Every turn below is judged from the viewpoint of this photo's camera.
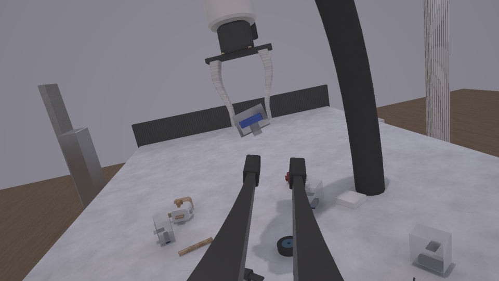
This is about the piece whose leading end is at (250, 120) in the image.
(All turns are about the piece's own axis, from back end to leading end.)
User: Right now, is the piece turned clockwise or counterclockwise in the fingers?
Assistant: Counterclockwise
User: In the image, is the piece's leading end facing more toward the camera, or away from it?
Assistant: Toward
